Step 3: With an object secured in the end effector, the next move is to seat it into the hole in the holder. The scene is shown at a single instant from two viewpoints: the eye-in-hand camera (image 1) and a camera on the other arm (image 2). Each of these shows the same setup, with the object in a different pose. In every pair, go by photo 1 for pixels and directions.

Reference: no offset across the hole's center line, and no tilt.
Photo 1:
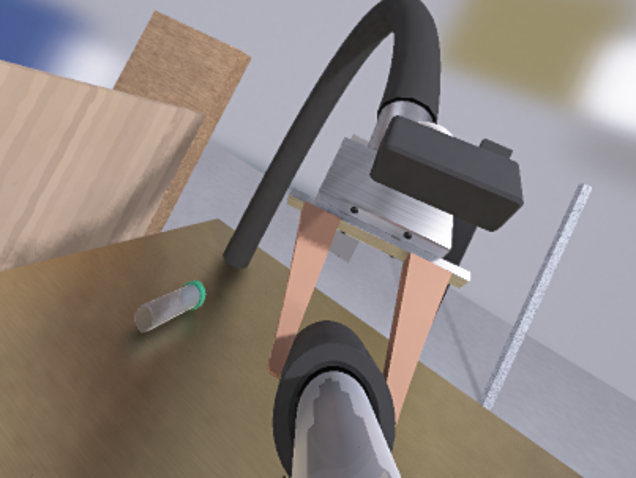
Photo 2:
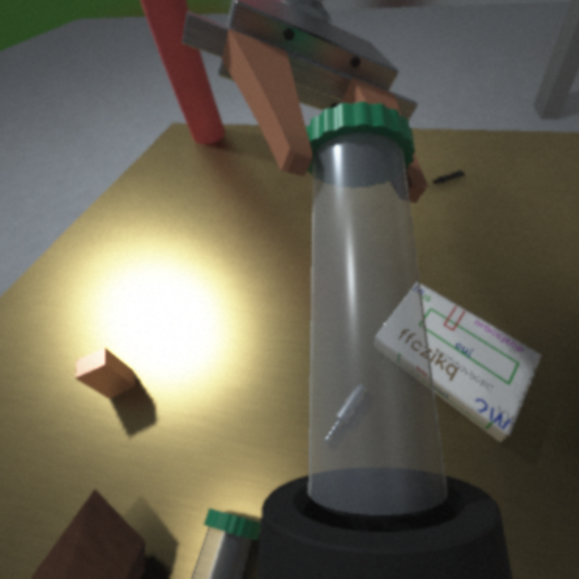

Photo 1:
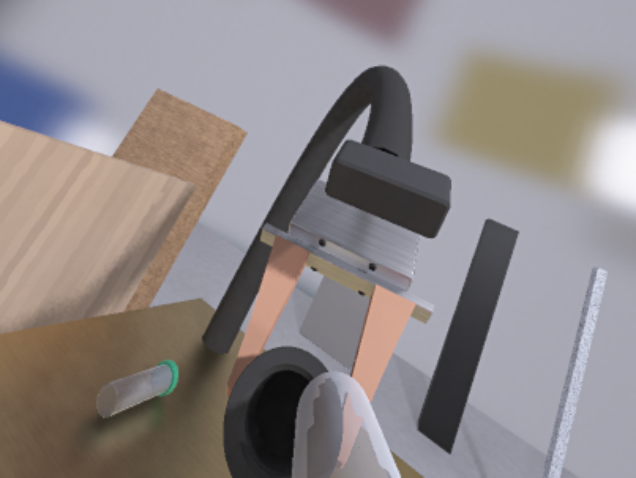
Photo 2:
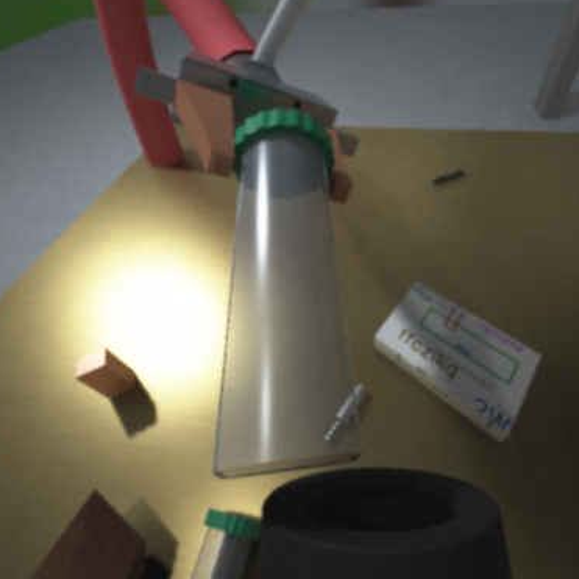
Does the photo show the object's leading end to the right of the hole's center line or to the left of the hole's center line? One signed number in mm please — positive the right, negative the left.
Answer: 18.6
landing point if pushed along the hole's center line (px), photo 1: [333, 415]

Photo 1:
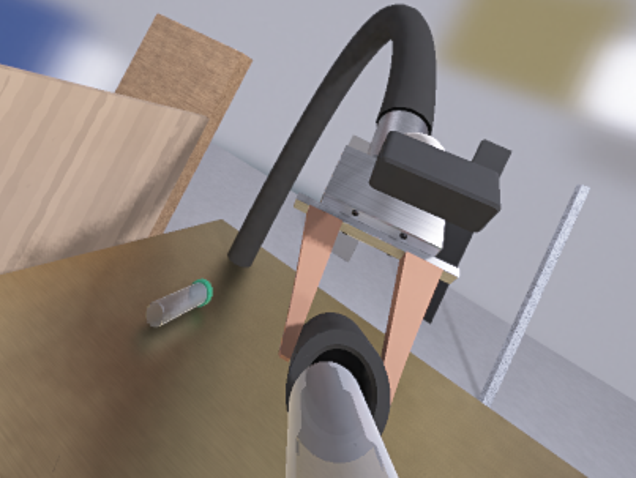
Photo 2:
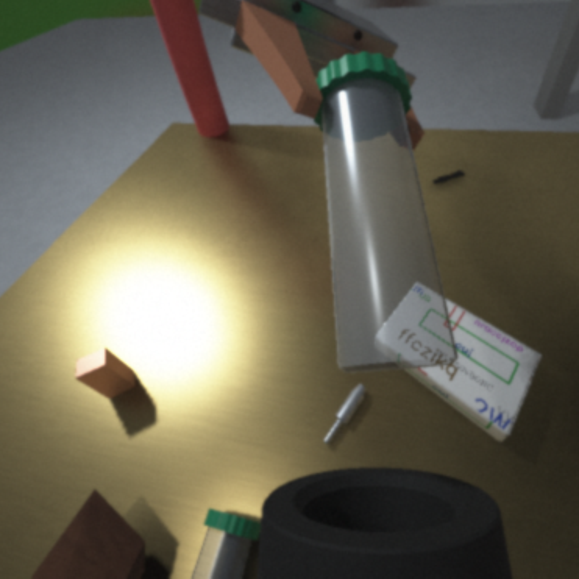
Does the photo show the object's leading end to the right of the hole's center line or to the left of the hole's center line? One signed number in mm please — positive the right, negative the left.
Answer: -5.6
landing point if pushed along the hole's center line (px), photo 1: [323, 385]
